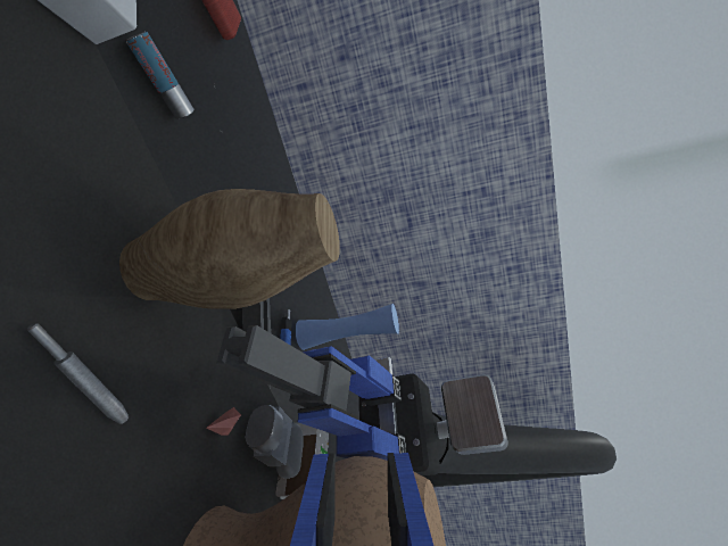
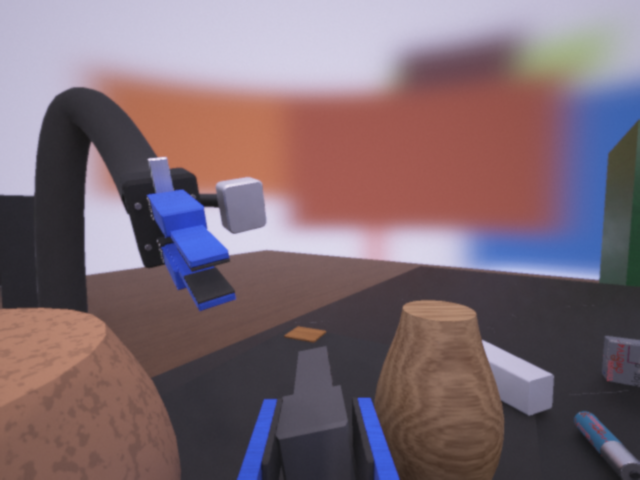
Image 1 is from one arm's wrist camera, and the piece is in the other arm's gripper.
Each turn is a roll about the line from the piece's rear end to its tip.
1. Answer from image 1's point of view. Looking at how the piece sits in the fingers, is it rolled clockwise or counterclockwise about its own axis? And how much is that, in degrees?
10.2 deg clockwise
